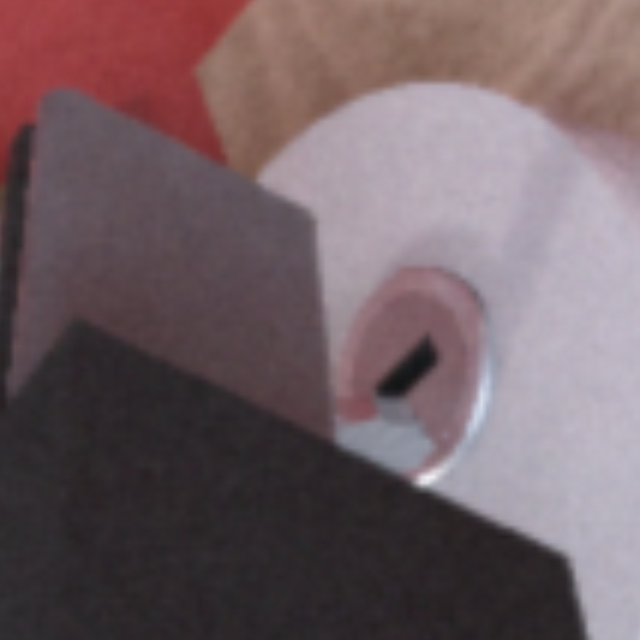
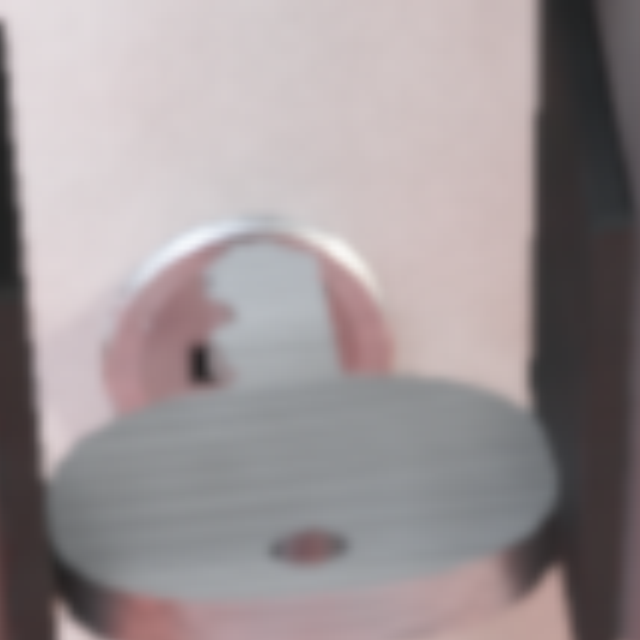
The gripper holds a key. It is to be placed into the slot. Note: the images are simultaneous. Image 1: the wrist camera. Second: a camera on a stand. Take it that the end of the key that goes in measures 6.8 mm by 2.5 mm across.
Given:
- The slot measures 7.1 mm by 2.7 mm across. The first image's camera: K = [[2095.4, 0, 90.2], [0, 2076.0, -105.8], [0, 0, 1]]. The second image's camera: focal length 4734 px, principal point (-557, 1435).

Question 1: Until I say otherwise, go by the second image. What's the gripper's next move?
Turn the key 4° clockwise, as seen from its rear end. Move the key 0.001 m left and 0.007 m away from the camera. Then push it straight in.
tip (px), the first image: (419, 444)
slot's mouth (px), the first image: (407, 374)
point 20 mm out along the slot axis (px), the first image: (199, 327)
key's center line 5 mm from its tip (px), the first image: (368, 434)
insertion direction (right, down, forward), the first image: [0.82, 0.28, 0.50]
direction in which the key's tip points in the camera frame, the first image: [0.82, 0.28, 0.50]
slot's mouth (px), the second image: (248, 361)
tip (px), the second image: (253, 264)
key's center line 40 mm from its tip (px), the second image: (309, 569)
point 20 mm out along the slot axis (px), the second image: (273, 508)
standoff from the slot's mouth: 0.002 m
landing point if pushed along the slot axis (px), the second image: (251, 252)
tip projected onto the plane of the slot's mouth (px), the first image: (436, 448)
